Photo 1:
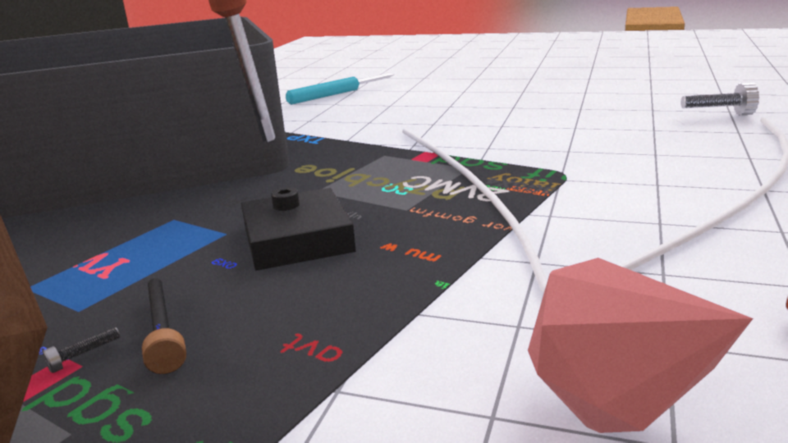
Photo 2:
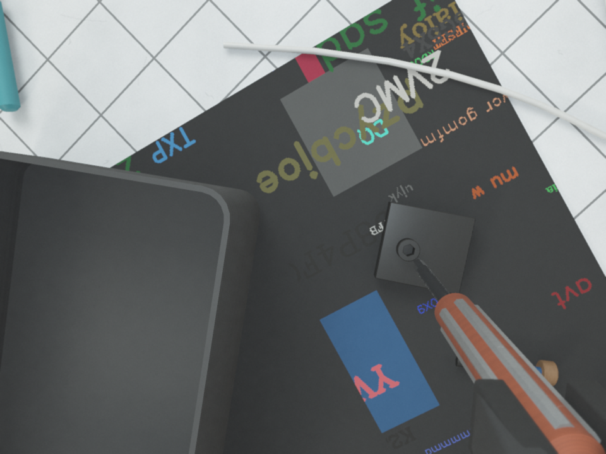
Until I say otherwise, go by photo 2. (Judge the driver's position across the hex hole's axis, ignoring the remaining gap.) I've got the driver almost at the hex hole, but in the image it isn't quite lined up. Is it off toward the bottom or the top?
bottom
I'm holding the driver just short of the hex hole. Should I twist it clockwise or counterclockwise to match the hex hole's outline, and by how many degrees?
Clockwise, 10 degrees.
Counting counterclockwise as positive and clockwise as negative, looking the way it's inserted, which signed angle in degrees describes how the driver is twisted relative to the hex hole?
10°
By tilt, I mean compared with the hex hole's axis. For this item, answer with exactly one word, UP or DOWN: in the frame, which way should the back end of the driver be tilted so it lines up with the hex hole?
UP
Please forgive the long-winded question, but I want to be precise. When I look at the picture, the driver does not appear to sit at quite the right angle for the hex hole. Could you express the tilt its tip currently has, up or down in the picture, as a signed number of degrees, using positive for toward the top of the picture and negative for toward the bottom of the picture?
+9°
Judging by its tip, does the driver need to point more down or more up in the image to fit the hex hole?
down
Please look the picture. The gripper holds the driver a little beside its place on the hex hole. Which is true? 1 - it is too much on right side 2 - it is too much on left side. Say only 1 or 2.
1
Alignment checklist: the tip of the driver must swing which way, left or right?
right
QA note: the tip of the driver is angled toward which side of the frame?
Left
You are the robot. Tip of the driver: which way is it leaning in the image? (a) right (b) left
b
